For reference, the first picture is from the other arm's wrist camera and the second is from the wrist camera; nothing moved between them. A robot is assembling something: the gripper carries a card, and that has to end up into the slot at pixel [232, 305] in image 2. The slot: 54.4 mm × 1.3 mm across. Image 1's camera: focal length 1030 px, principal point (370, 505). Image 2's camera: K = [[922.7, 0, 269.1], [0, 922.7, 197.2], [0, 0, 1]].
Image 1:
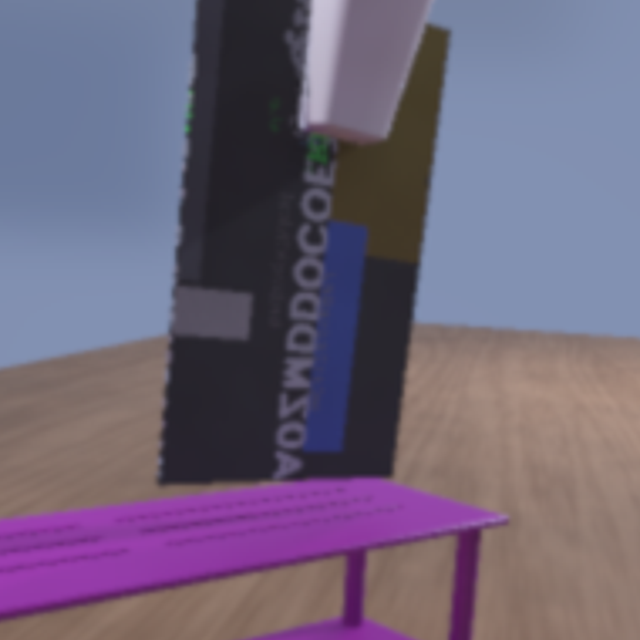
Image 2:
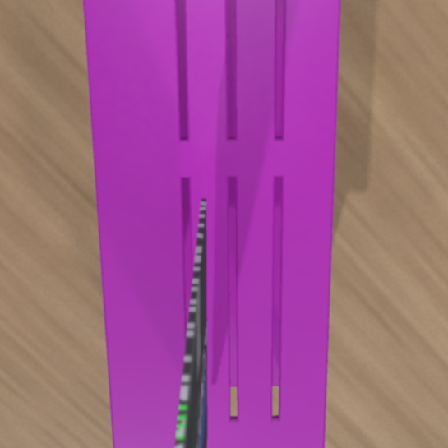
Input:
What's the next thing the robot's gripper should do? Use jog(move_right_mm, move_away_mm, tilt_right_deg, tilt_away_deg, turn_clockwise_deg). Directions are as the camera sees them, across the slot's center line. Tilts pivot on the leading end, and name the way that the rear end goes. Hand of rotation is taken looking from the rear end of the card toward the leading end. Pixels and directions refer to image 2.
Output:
jog(5.4, -0.3, 1, -4, -1)
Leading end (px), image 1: (285, 481)
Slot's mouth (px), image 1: (266, 513)
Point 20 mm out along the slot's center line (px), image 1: (270, 410)
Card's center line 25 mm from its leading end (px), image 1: (299, 347)
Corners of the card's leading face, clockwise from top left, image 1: (163, 485), (384, 477), (387, 478), (166, 486)
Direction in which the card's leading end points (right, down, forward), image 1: [-0.12, 0.97, 0.20]
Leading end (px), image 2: (204, 325)
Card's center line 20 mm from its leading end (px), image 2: (199, 390)
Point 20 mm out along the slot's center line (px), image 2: (233, 359)
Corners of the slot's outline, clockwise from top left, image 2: (228, 182), (235, 182), (237, 416), (230, 416)
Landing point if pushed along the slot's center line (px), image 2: (205, 306)
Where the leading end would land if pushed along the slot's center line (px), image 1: (283, 519)
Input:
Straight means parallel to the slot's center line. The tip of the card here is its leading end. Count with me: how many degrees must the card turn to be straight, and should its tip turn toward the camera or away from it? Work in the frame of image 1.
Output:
2 degrees, away from the camera.
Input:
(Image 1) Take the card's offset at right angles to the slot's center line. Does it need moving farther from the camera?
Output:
Yes.
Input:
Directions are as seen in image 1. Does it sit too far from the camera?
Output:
No.
